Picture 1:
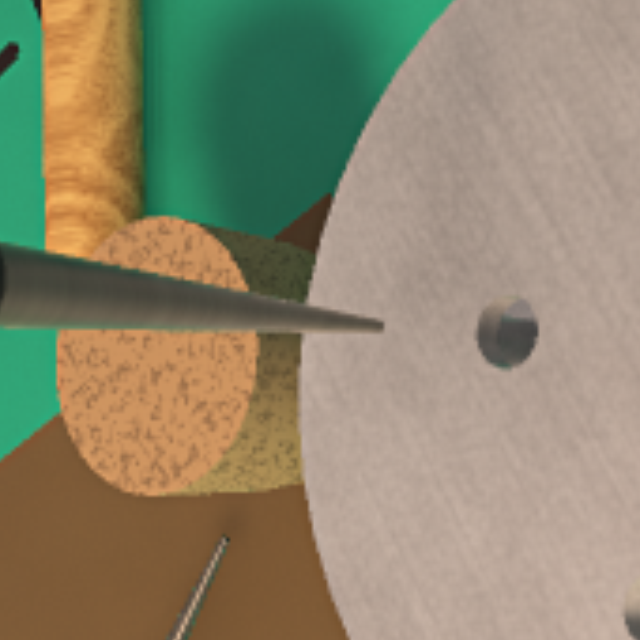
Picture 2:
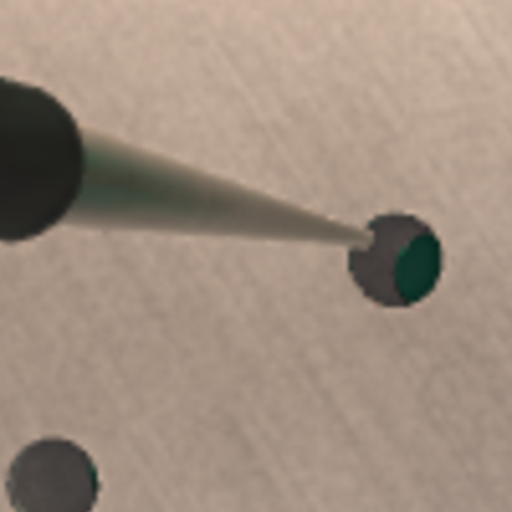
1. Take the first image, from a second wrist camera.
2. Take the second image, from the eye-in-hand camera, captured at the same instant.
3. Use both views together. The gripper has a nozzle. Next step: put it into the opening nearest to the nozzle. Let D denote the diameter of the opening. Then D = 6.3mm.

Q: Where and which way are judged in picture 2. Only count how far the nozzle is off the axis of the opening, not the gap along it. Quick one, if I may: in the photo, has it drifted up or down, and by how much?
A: Up, 0.7 mm

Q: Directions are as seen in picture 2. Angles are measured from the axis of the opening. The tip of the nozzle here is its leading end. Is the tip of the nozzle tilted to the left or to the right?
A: The tip is tilted to the right.

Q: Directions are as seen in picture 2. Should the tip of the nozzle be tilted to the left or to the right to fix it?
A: The tip should be tilted to the left.
